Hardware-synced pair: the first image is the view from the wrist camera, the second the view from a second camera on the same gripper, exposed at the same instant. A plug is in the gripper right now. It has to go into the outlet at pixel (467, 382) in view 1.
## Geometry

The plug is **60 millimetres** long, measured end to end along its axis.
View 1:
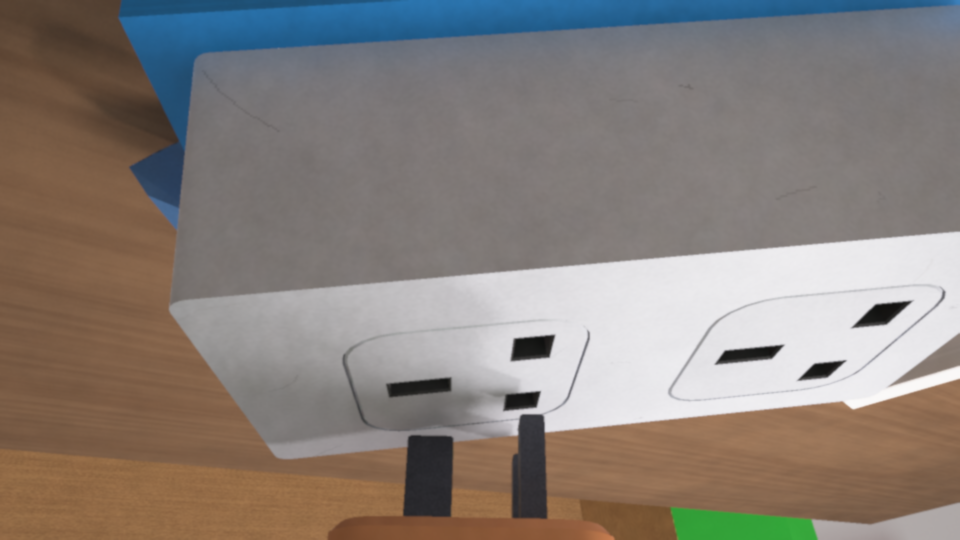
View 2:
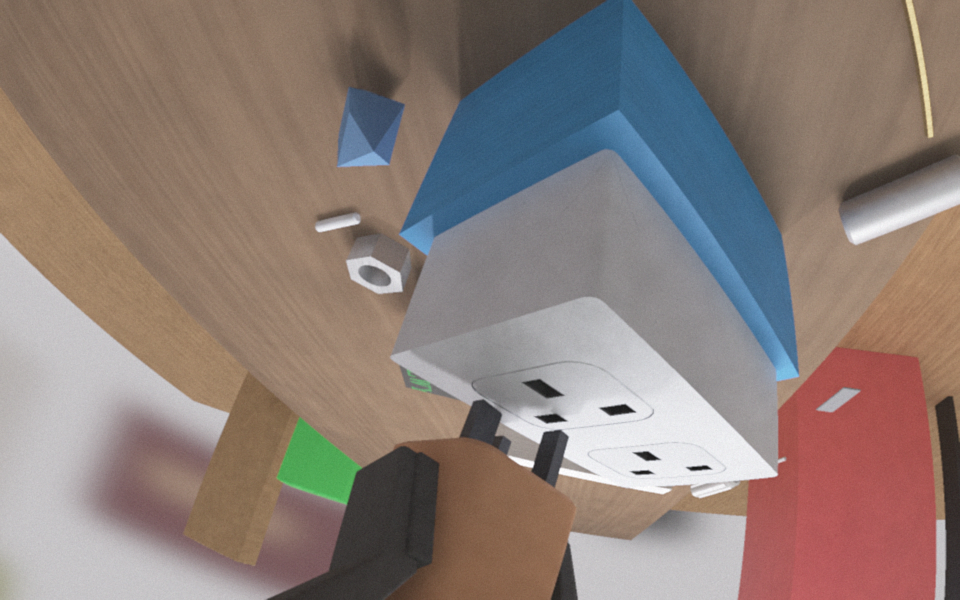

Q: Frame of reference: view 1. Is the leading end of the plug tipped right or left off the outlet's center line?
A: right

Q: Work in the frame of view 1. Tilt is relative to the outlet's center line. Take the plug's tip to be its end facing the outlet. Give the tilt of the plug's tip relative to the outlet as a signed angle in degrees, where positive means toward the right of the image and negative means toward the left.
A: +7°

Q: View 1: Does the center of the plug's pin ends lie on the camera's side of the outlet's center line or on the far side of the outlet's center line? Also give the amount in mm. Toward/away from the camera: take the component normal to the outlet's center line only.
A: 19.8 mm to the far side

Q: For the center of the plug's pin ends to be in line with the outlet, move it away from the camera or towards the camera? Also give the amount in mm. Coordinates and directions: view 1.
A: 19.8 mm towards

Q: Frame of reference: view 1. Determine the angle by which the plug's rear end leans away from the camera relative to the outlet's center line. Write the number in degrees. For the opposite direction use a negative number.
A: -1
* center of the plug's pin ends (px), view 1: (473, 438)
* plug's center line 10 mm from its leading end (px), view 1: (472, 495)
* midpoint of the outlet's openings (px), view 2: (561, 401)
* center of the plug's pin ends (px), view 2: (506, 419)
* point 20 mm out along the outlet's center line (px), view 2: (547, 476)
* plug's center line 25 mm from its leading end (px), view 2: (477, 501)
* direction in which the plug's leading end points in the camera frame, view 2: [0.32, -0.75, 0.58]
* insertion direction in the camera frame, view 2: [0.23, -0.82, 0.52]
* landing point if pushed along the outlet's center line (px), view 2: (508, 410)
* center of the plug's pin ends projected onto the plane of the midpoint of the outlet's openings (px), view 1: (471, 423)

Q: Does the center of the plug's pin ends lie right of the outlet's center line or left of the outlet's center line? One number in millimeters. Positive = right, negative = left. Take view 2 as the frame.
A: -13.4

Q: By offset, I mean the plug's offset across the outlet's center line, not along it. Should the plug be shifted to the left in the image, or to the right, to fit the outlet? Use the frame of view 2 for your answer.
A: It should be shifted to the right.
